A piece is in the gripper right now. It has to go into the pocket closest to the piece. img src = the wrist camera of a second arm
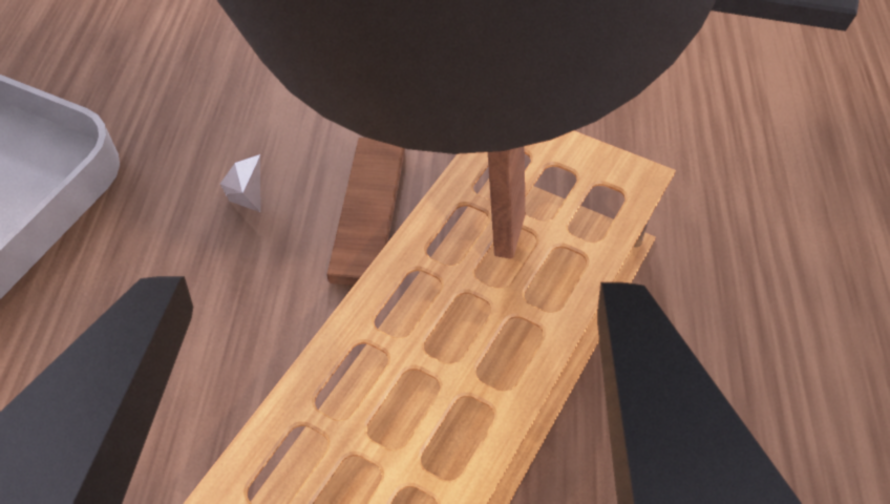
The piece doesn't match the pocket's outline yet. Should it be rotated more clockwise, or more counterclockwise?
It should be rotated more clockwise.

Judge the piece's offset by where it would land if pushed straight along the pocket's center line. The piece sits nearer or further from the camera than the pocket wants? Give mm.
Further, 2.2 mm.

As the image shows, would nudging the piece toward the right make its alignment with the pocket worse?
Yes

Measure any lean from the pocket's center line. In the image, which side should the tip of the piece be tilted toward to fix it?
Left
